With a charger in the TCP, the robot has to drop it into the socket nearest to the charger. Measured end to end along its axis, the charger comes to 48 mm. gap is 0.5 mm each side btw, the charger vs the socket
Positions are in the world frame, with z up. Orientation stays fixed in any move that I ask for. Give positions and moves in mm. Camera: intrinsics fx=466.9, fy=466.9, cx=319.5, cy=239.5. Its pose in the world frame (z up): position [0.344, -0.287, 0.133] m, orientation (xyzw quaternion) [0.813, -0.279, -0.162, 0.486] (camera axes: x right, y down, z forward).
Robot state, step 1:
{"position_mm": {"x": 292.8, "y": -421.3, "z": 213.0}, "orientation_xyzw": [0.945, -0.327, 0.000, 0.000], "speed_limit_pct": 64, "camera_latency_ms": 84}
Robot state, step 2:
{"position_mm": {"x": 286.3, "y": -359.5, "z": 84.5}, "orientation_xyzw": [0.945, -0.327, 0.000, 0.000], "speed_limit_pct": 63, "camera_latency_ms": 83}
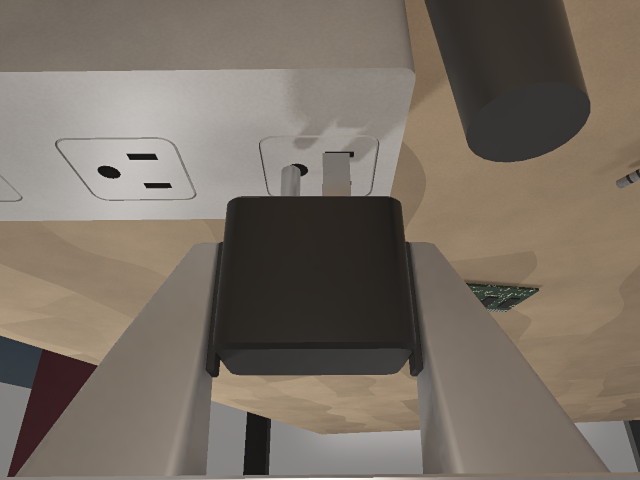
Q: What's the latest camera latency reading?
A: 83 ms
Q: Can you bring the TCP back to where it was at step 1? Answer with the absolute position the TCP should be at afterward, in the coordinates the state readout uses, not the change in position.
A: {"x": 292.8, "y": -421.3, "z": 213.0}
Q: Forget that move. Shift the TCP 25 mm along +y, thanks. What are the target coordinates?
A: {"x": 286.3, "y": -334.5, "z": 84.5}
